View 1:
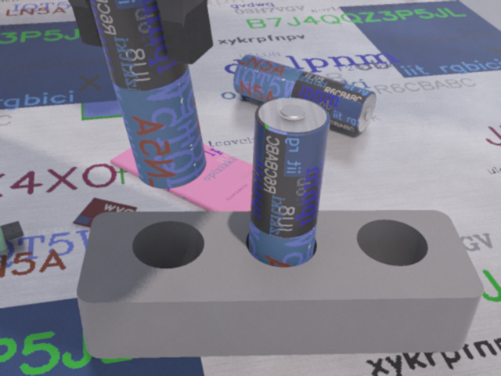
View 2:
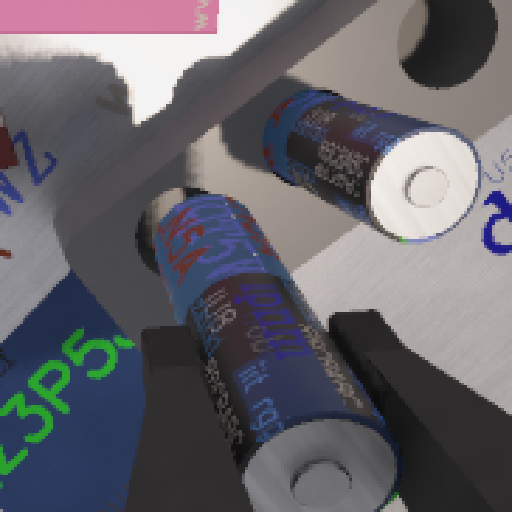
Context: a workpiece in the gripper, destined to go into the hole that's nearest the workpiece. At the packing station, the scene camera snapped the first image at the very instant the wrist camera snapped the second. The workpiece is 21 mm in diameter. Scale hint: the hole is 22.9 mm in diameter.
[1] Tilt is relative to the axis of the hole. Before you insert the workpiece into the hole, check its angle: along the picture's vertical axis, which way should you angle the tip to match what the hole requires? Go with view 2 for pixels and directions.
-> Down
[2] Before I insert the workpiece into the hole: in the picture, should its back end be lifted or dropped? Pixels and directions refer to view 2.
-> Lifted
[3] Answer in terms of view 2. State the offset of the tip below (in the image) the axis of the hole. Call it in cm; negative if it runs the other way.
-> -0.63
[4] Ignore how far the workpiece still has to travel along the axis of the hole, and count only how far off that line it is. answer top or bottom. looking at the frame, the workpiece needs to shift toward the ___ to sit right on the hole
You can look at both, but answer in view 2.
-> bottom
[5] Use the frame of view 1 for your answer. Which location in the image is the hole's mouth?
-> (168, 243)
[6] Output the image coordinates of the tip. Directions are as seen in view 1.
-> (172, 167)
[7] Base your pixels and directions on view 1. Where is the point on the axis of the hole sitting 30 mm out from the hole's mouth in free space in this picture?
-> (164, 166)
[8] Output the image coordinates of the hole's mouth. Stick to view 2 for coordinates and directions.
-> (183, 234)
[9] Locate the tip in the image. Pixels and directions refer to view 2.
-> (205, 240)
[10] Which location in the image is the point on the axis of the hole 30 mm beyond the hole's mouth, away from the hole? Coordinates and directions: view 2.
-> (222, 277)
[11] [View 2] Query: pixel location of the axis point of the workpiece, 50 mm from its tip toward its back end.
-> (273, 385)
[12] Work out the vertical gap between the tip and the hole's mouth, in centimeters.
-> 2.51 cm
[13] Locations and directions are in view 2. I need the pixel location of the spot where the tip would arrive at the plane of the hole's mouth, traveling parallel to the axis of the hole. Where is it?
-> (174, 208)
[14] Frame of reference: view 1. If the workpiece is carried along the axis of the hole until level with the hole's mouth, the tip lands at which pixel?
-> (175, 230)
